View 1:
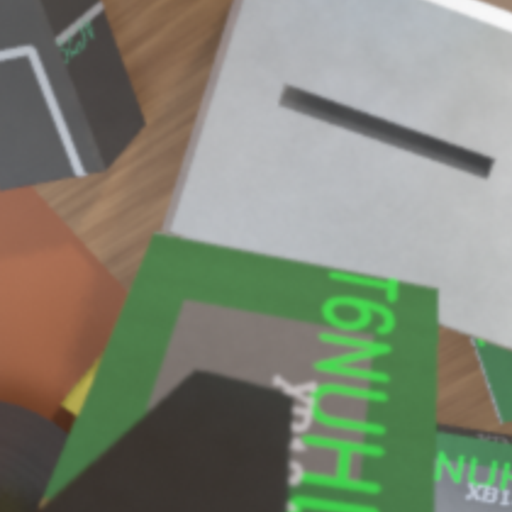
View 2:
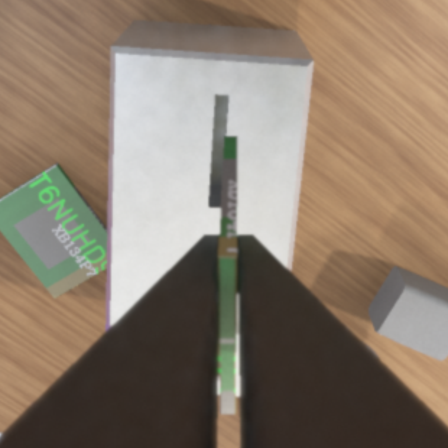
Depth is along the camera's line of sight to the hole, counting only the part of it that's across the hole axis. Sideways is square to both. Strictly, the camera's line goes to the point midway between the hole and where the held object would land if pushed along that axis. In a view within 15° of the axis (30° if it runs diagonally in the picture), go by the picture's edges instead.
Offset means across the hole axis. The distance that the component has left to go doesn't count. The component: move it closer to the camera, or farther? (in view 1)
Farther
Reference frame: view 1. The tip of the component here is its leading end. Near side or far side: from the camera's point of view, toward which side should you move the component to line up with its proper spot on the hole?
Far side
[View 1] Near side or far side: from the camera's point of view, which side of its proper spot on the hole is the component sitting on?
Near side
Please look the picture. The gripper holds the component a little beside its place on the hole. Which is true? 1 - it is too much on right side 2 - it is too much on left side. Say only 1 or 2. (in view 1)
2
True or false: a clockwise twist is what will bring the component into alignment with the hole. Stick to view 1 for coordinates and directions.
True
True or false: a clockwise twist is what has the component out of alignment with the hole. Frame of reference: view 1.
False
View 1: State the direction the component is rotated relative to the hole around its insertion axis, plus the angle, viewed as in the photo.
counterclockwise, 4°
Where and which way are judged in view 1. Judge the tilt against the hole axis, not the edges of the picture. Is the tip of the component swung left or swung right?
It's swung left.
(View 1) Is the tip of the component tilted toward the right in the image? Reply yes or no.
no
